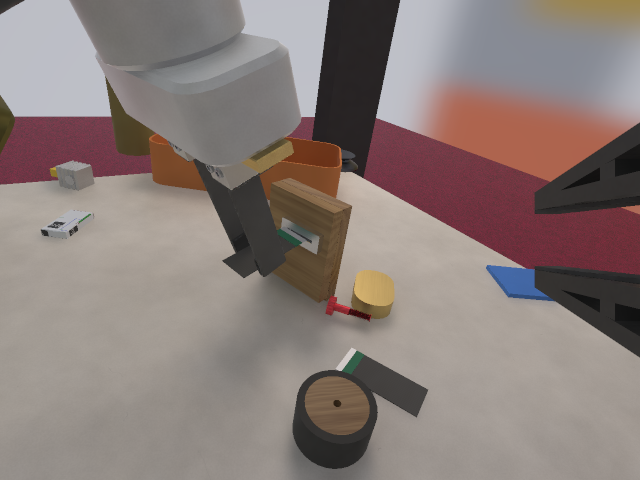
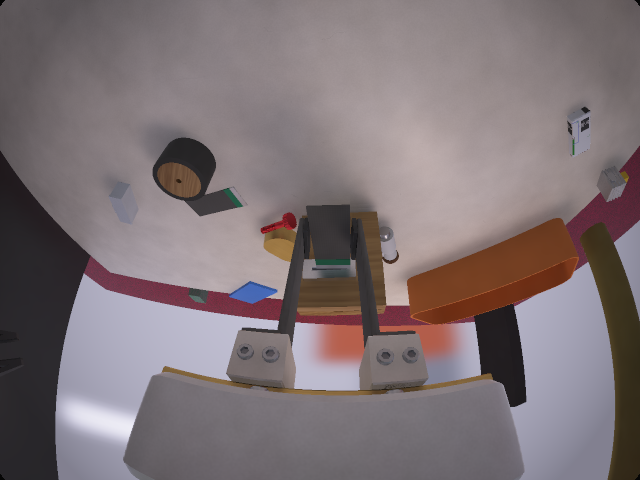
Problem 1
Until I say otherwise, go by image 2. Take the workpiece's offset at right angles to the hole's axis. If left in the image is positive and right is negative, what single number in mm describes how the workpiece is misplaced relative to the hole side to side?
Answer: -3.0 mm
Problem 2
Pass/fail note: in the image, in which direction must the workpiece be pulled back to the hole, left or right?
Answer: Left
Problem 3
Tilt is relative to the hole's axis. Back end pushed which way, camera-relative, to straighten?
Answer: Toward the camera.
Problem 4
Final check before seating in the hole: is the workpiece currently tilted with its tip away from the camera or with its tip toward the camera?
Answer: It is tilted with its tip 9° toward the camera.
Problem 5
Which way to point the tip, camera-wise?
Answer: Away from the camera.
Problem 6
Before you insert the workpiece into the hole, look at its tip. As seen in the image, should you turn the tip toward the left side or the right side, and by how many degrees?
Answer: The right side, 5 degrees
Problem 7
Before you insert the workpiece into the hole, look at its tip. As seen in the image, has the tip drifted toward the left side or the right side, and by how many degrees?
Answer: The left side, 5 degrees
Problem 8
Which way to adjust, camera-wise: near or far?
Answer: Far.
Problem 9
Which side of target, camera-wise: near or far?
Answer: Near.
